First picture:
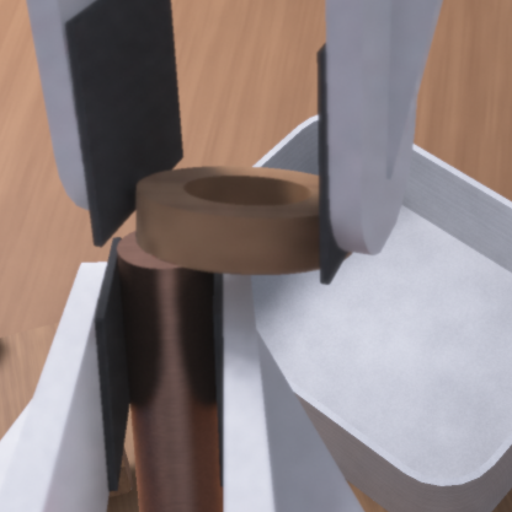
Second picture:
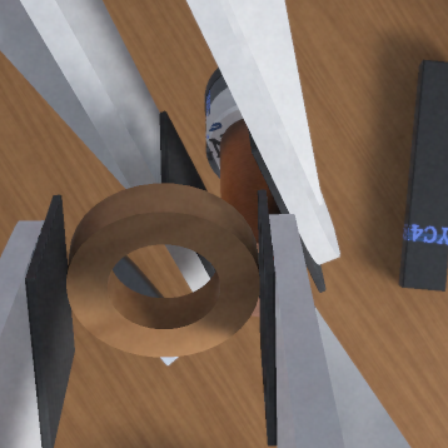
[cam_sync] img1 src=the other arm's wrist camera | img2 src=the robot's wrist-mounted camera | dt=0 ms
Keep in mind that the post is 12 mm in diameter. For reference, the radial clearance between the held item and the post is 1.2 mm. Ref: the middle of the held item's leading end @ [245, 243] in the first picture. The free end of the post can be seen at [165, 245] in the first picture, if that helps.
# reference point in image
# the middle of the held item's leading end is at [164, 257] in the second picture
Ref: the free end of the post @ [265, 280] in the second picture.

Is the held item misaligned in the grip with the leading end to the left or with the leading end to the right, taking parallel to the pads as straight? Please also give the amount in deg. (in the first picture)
1° right
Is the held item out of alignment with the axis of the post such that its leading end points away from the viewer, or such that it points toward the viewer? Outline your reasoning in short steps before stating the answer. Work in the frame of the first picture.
Leading end at [245, 243]
10 mm back along its center line: [249, 157]
If it were straight, that would be at [243, 162]
The difference has a component of 7.0 px away from the viewer
At about 3.61 px/mm, that's 7.0 / 3.61 = 1.9 mm
Its tail end leans asin(1.9 / 10) = 11° that way, so its leading end points toward the viewer
=> Toward
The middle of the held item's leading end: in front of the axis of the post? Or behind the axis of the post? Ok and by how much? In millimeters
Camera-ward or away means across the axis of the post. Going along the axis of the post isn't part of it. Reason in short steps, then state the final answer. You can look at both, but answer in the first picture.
The first picture: leading end at [245, 243], post at [165, 245]
The second picture: leading end at [164, 257], post at [265, 280]
Let g be the gap along the axis, d the offset away from the first picture's camera, and s the offset to the right in the first picture
s ≈ 9.4 mm
In the first picture it looks -0.2 mm out along the axis: 0.89 g + 0.46 d - 0.02 s = -0.2
In the second picture it looks -4.3 mm out along the axis: 0.48 g + 0.82 d + 0.3 s = -4.3
Solving: g = 6.4 mm, d = -12.4 mm
=> 12.4 mm in front
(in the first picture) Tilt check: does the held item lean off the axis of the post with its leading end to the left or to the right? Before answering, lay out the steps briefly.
Leading end at [245, 243]
10 mm back along its center line: [249, 157]
If it were straight, that would be at [243, 162]
The difference has a component of 6.6 px to the right
At about 9.04 px/mm, that's 6.6 / 9.04 = 0.7 mm
Its tail end leans asin(0.7 / 10) = 4° that way, so its leading end points to the left
=> Left
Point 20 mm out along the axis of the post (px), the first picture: [156, 93]
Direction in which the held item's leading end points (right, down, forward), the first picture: [-0.06, 0.95, 0.30]
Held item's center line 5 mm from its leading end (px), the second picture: [164, 281]
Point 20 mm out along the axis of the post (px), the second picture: [272, 356]
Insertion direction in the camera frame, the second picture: [-0.09, -0.45, 0.89]
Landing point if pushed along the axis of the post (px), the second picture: [165, 236]
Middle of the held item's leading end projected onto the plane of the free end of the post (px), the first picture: [246, 290]
